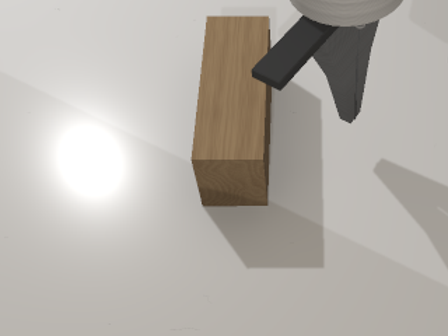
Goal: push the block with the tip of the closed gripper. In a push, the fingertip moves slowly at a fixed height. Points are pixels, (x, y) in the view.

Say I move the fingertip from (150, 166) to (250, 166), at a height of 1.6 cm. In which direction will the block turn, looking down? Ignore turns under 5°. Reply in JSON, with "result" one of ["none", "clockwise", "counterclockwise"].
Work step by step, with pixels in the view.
In the view, it goes mostly right.
The center of mass is at (236, 108). Projected to the push's height, it's at (237, 117).
The push's line passes below the center of mass.
Pushing right, below the center of mass, turns it counterclockwise.
Answer: {"result": "counterclockwise"}
